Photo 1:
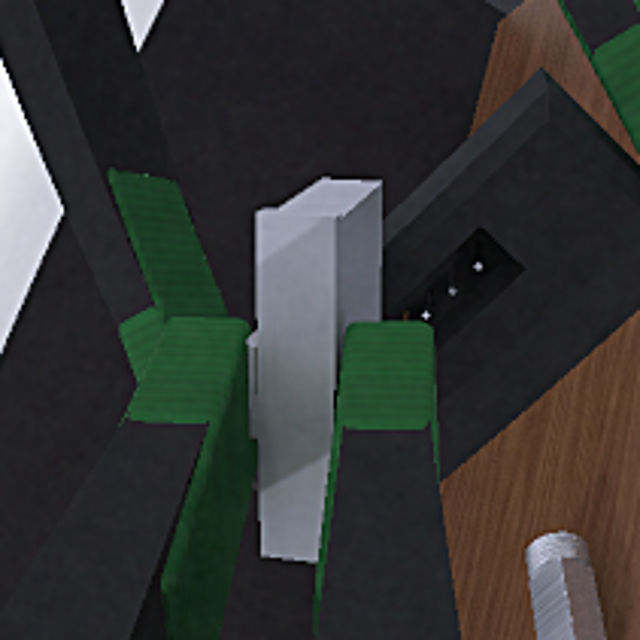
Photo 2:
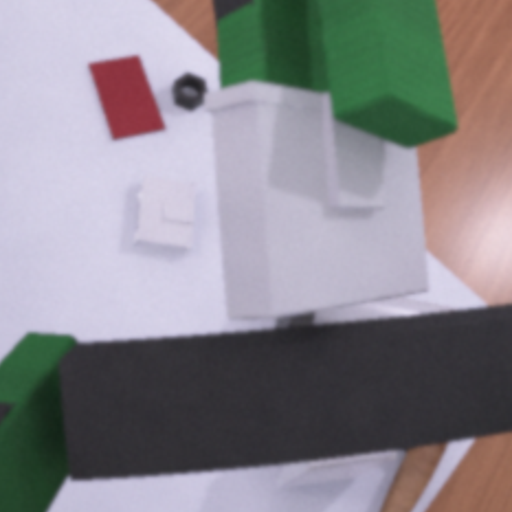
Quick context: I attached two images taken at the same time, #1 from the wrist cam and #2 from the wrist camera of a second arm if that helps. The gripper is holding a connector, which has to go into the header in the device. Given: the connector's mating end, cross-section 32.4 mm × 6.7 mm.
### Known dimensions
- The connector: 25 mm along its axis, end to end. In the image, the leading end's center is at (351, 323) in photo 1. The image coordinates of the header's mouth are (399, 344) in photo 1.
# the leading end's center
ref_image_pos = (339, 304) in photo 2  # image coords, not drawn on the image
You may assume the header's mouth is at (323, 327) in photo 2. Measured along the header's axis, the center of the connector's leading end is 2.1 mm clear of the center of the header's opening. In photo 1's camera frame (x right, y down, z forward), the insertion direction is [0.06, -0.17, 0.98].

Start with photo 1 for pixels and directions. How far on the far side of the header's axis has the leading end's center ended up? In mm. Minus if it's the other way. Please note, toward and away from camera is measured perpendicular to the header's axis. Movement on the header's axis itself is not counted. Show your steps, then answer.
Photo 1: leading end at (351, 323), header at (399, 344)
Photo 2: leading end at (339, 304), header at (323, 327)
Let g be the gap along the axis, d the offset away from photo 1's camera, and s the offset to the right in photo 1
s ≈ -5.8 mm
In photo 1 it looks -1.4 mm out along the axis: 0.4 g + 0.91 d + 0.05 s = -1.4
In photo 2 it looks 2.5 mm out along the axis: 1.0 g - 0.04 d - 0.05 s = 2.5
Solving: g = 2.1 mm, d = -2.2 mm
Answer: -2.2
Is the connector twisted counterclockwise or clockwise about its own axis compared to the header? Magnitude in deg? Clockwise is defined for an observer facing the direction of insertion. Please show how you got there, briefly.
Across its leading end, its midline runs from (322, 321) to (380, 325)
Matched to the header, that would run from (330, 301) to (372, 344)
So it's rolled about 44° counterclockwise
Answer: Counterclockwise, 44°
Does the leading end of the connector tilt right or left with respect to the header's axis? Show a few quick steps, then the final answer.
Leading end at (351, 323)
20 mm back along its center line: (308, 380)
If it were straight, that would be at (329, 402)
The difference has a component of 25.1 px left
At about 10.53 px/mm, that's 25.1 / 10.53 = 2.4 mm
Its tail end leans asin(2.4 / 20) = 7° that way, so its leading end points right
Answer: Right
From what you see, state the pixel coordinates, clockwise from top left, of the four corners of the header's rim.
(280, 411), (480, 225), (526, 269), (324, 451)
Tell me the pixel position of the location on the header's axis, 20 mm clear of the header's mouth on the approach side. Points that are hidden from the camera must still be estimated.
(386, 424)
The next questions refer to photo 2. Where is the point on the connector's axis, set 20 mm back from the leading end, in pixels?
(325, 140)
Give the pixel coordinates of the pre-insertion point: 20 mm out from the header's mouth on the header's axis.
(307, 174)
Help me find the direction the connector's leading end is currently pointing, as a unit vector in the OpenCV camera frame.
[0.09, 0.99, -0.11]
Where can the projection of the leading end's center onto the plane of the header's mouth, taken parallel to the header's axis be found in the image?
(341, 322)
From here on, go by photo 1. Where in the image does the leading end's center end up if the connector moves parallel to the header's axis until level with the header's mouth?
(353, 316)
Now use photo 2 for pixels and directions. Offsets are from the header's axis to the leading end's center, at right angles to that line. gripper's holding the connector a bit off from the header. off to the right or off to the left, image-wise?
to the right
